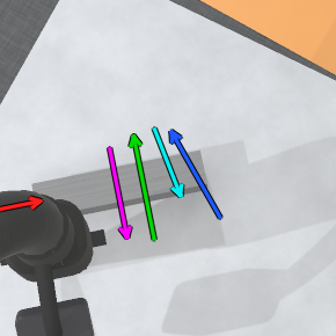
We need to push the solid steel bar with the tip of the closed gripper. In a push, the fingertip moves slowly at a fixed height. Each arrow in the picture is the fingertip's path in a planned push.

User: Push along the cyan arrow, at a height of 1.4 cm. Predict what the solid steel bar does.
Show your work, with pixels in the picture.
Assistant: The push goes from [154, 128] to [180, 195].
In the picture, it goes mostly down.
The center of mass is at [120, 186].
The push's line passes right of the center of mass.
Pushing down, right of the center of mass, turns it clockwise.
Answer: It slides, and turns clockwise by about 30° (seen from above).
